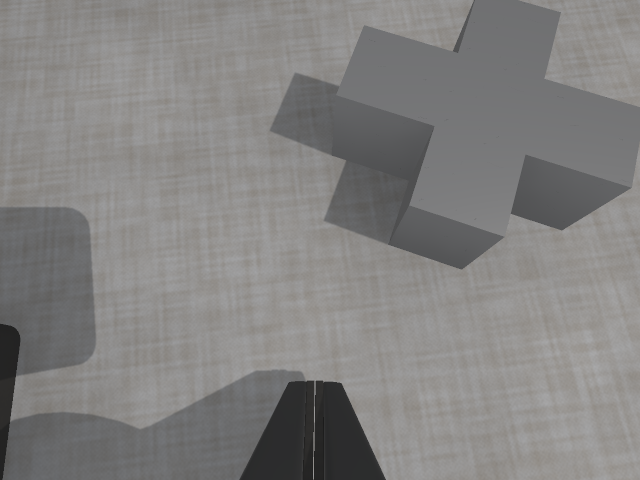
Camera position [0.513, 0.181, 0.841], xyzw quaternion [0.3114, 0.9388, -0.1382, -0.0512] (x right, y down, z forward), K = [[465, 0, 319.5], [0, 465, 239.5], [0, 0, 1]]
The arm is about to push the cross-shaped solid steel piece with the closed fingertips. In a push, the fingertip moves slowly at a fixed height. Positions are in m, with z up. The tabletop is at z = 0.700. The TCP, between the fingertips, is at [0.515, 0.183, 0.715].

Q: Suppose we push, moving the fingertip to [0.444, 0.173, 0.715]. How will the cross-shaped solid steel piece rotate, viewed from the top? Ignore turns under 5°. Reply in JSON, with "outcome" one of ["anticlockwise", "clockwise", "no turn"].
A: {"outcome": "anticlockwise"}
